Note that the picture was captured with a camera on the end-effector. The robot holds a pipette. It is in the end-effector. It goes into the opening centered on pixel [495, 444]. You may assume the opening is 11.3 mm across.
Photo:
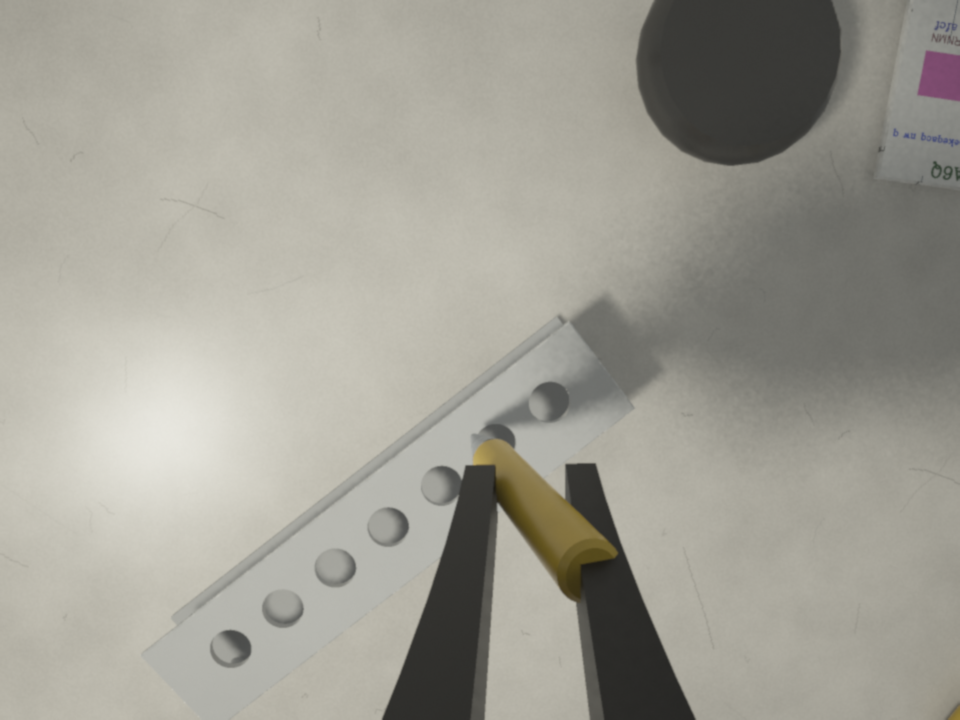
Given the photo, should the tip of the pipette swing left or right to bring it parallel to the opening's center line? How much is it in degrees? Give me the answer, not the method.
10° right
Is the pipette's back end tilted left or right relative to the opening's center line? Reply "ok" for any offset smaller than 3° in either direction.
Right
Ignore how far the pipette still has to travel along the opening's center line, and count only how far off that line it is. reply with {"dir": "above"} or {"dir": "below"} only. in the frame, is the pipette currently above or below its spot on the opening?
{"dir": "above"}
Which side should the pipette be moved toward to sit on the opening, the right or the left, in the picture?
right
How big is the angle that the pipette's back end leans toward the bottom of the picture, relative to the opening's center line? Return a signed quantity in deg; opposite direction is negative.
1
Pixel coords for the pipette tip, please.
(474, 436)
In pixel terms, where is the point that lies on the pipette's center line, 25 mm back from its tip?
(498, 465)
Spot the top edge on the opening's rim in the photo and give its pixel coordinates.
(495, 423)
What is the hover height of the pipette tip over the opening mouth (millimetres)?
6
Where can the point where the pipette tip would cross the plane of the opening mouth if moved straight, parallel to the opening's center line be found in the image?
(472, 431)
